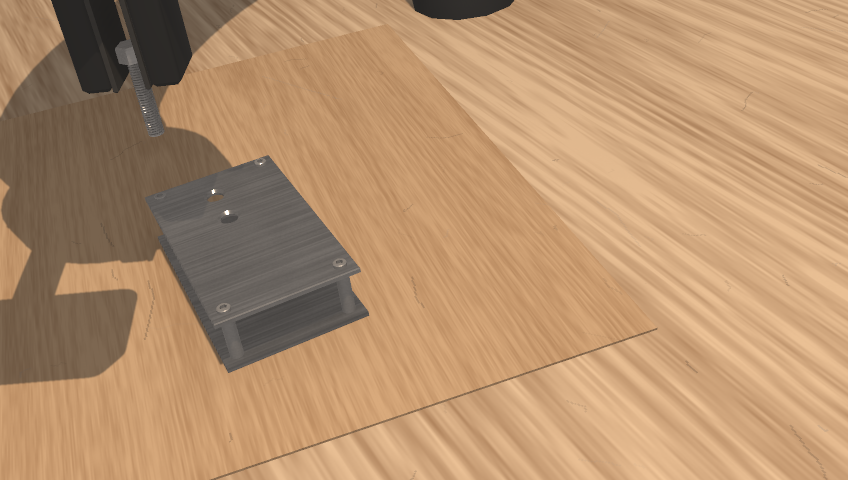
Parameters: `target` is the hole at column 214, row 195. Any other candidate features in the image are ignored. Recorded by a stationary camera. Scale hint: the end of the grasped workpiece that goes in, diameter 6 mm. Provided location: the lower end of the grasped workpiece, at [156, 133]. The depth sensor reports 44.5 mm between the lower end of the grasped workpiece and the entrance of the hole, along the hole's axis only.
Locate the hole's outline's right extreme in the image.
[223, 193]
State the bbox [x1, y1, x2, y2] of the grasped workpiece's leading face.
[148, 129, 164, 137]
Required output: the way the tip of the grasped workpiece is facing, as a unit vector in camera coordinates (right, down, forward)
[0.13, 0.83, 0.54]
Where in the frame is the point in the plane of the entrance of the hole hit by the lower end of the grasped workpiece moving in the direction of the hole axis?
[187, 233]
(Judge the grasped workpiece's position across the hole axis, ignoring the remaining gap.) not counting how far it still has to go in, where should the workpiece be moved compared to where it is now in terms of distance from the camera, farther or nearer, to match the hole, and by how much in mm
farther, 22.8 mm
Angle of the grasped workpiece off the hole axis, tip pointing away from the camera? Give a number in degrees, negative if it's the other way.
-2.2
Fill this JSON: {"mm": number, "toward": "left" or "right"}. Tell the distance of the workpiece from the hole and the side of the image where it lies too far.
{"mm": 14.3, "toward": "left"}
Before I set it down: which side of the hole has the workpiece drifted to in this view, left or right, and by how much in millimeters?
Left, 14.3 millimeters
